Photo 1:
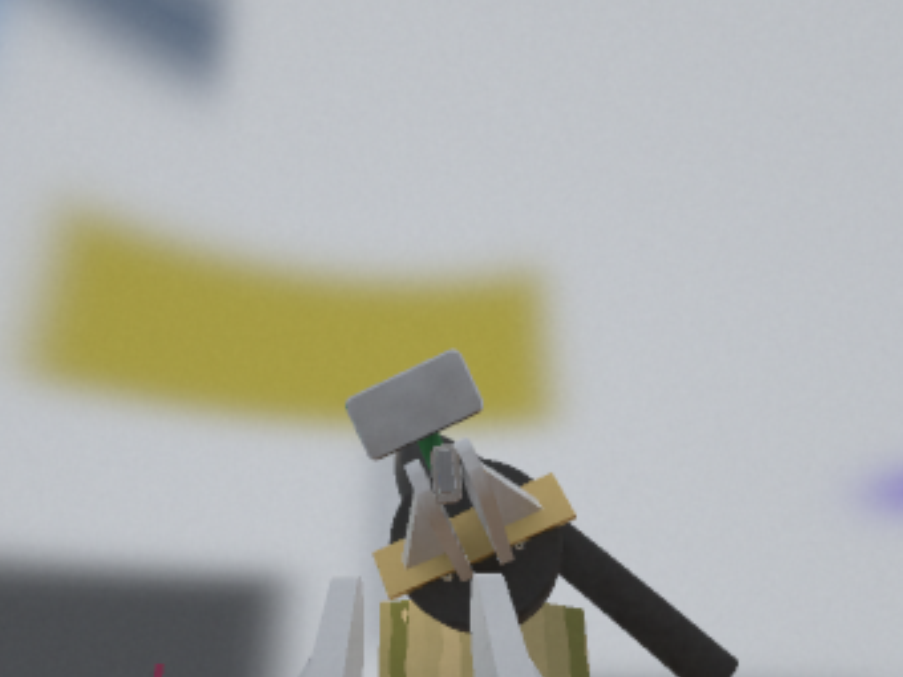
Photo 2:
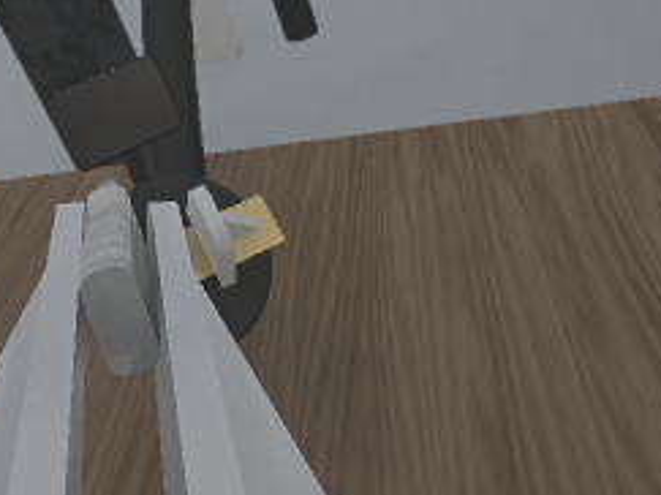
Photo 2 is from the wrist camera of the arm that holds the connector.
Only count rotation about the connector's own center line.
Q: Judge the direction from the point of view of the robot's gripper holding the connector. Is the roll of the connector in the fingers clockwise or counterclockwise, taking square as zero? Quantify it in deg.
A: 19° counterclockwise
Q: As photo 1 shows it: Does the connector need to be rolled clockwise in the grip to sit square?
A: no
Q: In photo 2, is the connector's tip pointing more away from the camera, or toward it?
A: away
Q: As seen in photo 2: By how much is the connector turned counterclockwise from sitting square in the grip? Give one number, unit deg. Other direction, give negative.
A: 19
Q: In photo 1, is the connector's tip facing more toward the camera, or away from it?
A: toward
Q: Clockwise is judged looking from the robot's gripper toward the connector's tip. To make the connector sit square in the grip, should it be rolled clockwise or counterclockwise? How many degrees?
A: 19° clockwise
